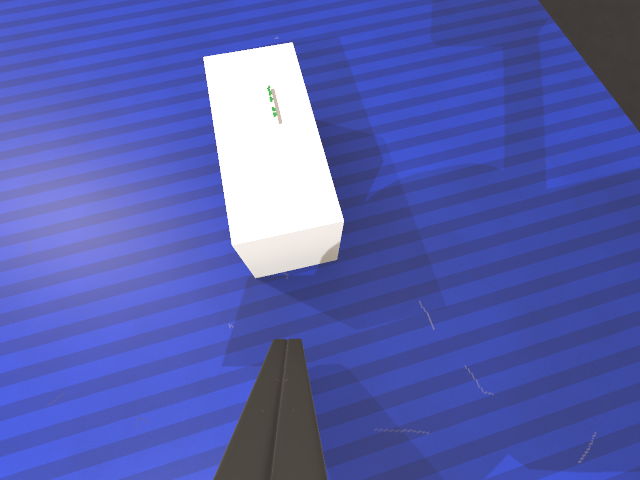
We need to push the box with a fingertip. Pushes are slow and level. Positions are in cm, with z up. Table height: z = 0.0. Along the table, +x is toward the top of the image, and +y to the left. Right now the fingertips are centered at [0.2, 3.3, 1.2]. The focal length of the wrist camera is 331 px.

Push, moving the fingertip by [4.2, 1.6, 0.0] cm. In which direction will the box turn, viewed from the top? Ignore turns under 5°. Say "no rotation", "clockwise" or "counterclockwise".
clockwise

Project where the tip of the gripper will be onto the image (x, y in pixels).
[253, 247]

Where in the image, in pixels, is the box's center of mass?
[273, 163]
